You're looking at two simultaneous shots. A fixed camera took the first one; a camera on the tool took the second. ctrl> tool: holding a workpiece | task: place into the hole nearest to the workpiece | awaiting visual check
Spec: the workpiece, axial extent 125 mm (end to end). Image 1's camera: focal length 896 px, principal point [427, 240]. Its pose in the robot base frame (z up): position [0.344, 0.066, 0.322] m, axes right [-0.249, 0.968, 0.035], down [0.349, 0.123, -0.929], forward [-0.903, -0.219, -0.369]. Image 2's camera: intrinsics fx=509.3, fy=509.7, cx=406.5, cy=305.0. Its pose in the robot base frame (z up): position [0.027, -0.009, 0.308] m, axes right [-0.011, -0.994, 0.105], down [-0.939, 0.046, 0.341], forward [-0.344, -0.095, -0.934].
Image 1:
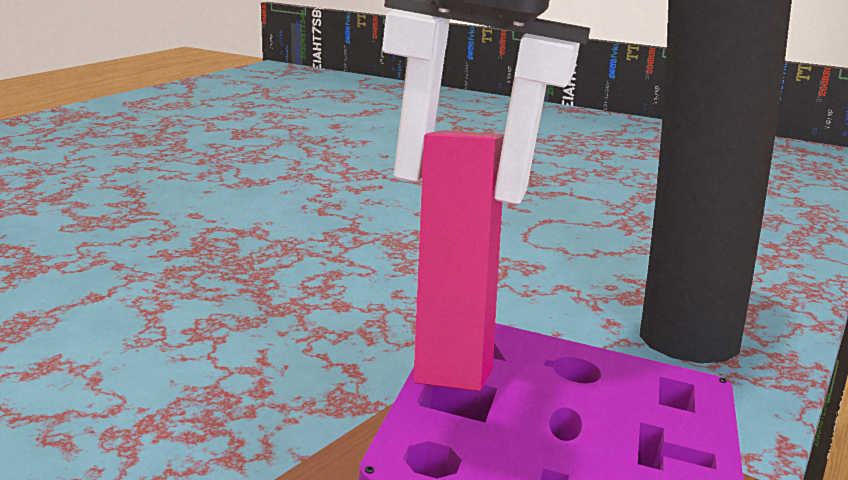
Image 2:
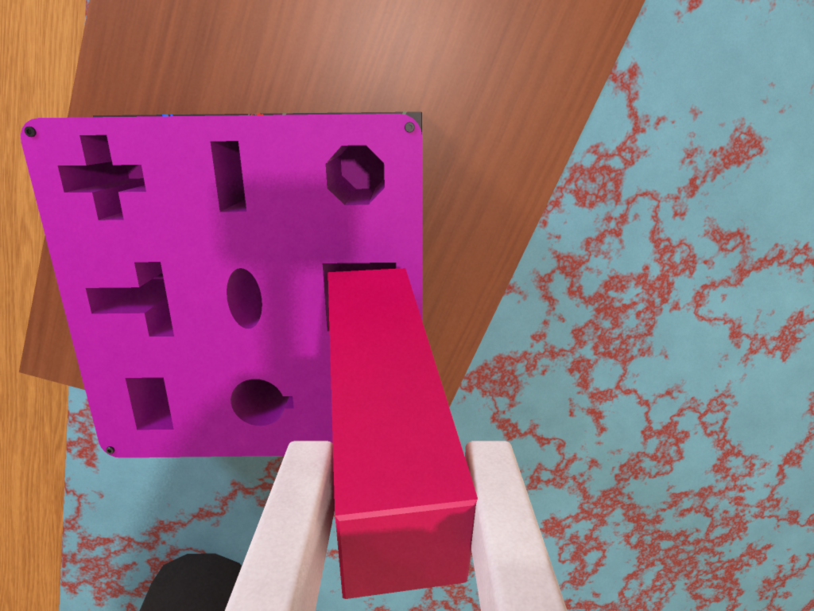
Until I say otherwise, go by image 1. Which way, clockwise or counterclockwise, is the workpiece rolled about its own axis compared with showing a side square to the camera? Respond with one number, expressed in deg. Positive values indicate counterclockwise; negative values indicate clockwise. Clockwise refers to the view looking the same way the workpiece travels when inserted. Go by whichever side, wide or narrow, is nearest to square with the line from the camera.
-11.4

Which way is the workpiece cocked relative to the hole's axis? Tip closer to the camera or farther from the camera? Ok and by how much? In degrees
12.2 degrees closer

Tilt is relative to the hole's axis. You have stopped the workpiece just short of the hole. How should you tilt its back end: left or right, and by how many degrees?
Right, 6.3°
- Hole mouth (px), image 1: [459, 396]
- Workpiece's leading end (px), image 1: [453, 377]
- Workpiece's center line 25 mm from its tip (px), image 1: [456, 330]
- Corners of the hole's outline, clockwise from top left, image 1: [435, 372], [497, 388], [485, 422], [418, 405]
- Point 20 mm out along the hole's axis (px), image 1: [465, 363]
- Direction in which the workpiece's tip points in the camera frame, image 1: [-0.04, 0.98, 0.18]
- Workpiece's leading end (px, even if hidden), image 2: [367, 302]
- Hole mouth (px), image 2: [360, 297]
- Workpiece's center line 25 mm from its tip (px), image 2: [372, 332]
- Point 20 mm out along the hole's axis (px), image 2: [357, 312]
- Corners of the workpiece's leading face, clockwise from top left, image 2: [330, 273], [403, 269], [402, 329], [334, 334]
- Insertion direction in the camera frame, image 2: [-0.01, -0.34, 0.94]
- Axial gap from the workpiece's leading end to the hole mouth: 11.5 mm
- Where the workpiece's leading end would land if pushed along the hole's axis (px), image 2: [369, 294]
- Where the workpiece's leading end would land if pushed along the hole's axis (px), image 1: [450, 396]

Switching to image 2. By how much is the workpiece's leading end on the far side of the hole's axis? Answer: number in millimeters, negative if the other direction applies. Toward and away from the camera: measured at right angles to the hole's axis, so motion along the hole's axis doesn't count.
-2.5
